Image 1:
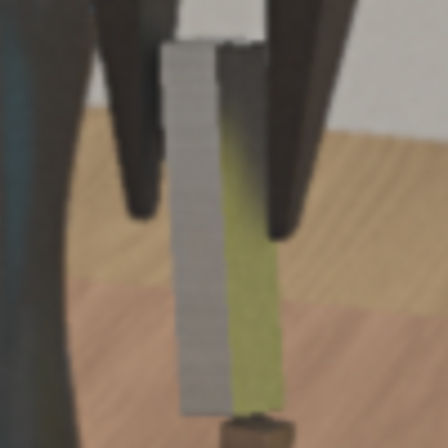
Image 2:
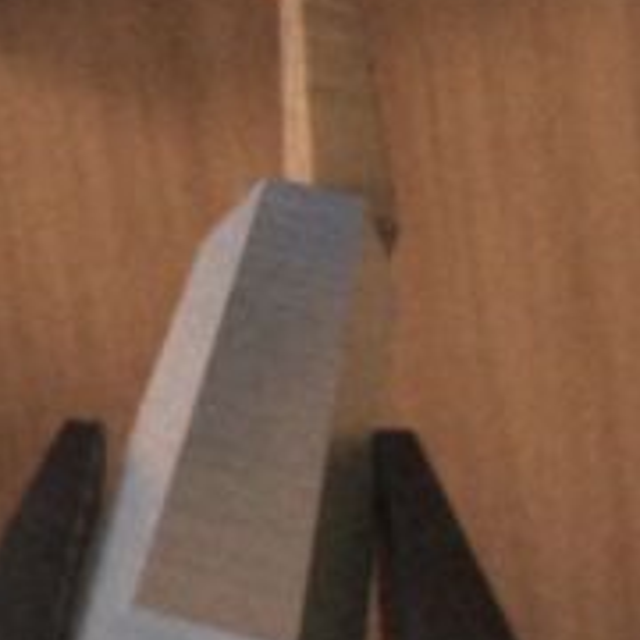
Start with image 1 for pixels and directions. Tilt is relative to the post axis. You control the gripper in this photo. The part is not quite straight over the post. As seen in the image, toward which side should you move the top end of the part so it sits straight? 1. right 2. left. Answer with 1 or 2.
1

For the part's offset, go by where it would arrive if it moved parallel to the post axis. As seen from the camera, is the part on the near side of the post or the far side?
far

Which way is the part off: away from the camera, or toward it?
away

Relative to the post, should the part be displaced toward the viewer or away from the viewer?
Toward the viewer

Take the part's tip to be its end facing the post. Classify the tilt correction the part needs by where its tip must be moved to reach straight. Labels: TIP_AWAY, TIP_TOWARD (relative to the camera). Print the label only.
TIP_AWAY

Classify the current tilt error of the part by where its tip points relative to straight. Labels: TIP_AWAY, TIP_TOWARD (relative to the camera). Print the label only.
TIP_TOWARD

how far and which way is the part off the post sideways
2.9 mm left

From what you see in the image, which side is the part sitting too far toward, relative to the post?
The left
